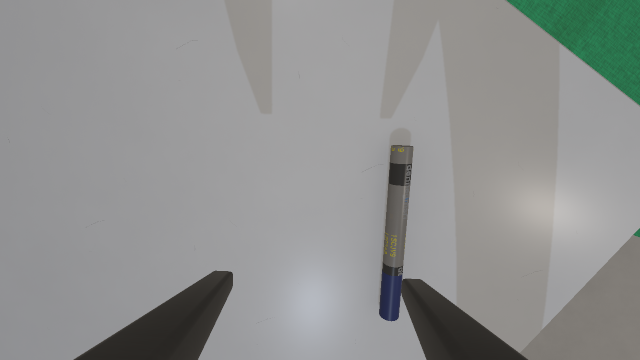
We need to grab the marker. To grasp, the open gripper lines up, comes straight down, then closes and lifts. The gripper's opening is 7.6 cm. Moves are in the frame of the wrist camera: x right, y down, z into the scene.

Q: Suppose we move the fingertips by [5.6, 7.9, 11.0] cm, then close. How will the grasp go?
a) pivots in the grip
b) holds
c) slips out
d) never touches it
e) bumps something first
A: d
